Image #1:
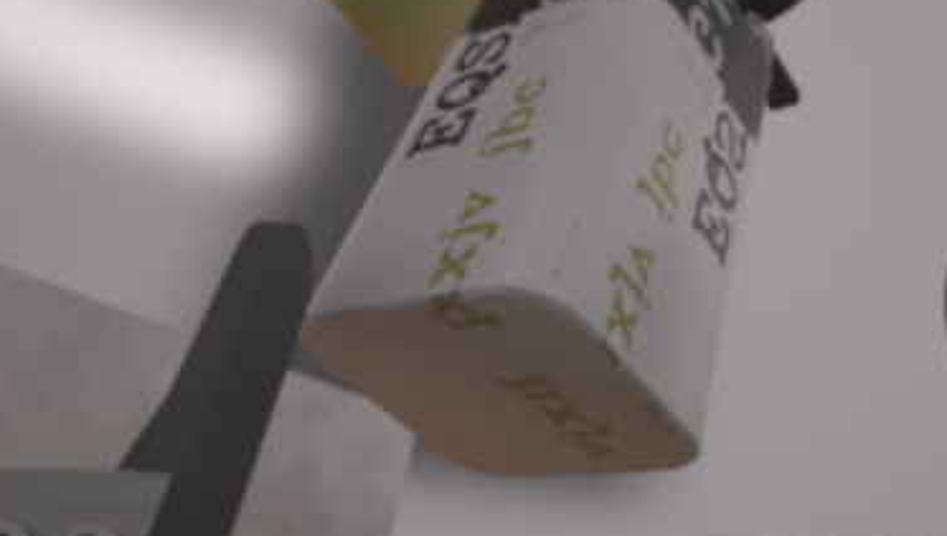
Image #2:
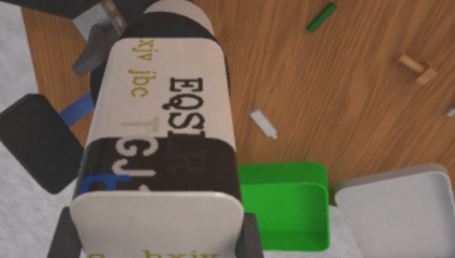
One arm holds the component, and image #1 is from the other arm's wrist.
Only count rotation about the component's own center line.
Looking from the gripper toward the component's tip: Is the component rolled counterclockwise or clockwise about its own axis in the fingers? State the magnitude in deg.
Counterclockwise, 3°
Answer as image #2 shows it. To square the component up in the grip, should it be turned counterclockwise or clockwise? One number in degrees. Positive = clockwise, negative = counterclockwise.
+3
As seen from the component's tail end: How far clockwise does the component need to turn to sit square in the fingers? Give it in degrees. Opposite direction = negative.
+3
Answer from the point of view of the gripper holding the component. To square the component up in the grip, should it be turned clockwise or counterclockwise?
Clockwise
